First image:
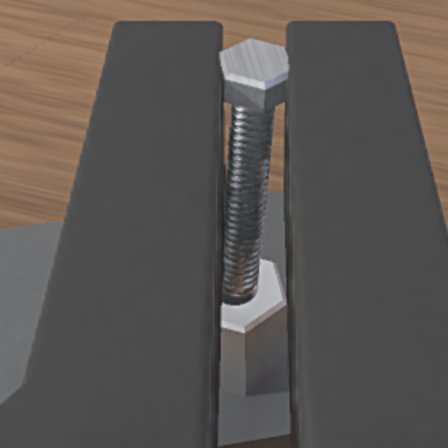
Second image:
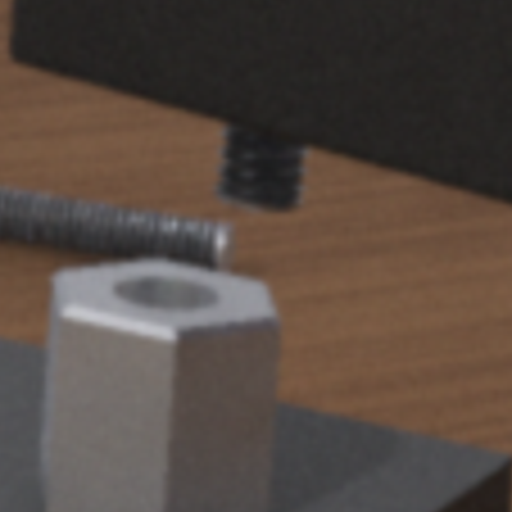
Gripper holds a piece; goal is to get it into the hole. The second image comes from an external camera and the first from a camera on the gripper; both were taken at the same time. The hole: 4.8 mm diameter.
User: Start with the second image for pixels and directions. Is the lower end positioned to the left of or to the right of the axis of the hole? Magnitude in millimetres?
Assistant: 3.7 mm right
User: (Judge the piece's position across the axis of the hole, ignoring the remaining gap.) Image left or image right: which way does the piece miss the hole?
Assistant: Image right
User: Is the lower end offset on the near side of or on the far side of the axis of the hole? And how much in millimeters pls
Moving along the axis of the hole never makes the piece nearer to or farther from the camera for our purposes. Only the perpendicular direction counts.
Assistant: 2.1 mm to the near side
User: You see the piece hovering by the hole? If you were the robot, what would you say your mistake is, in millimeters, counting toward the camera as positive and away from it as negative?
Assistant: +2.1 mm
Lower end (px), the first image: (237, 282)
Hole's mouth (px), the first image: (234, 287)
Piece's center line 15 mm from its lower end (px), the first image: (248, 164)
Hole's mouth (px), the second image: (166, 293)
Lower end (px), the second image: (257, 202)
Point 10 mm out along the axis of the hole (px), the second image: (181, 74)
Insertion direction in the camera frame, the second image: [-0.05, 0.98, 0.17]
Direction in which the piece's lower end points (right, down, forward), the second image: [-0.10, 0.99, 0.12]
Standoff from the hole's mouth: 5.1 mm
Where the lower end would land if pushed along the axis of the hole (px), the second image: (249, 314)
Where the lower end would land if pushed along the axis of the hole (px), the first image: (238, 320)
